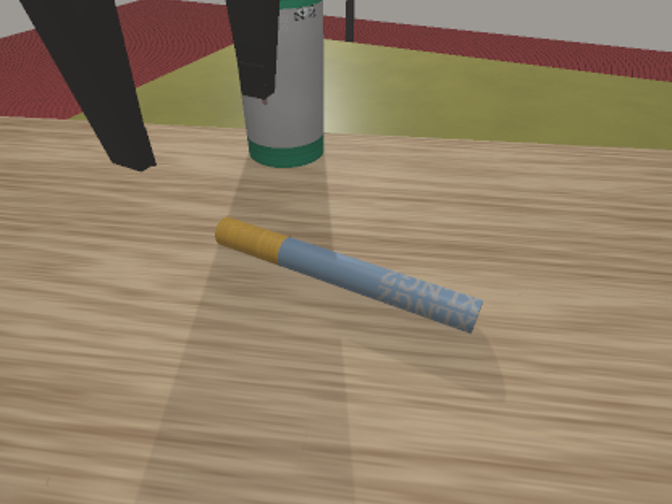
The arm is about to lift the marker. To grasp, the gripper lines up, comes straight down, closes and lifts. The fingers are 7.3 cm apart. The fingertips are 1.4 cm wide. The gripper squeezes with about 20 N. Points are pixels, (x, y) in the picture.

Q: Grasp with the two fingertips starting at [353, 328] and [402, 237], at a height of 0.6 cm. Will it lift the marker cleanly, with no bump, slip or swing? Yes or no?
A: Yes
